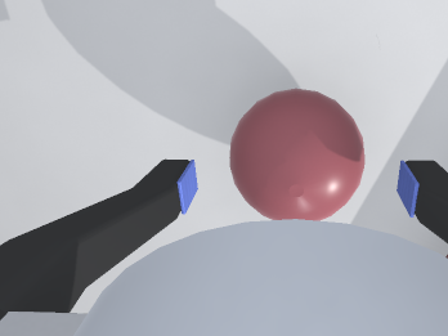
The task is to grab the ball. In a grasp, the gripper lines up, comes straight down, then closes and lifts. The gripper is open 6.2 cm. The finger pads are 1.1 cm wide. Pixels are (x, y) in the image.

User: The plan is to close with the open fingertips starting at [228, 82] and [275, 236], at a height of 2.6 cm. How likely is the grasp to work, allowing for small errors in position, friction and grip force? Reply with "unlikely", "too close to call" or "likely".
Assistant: too close to call
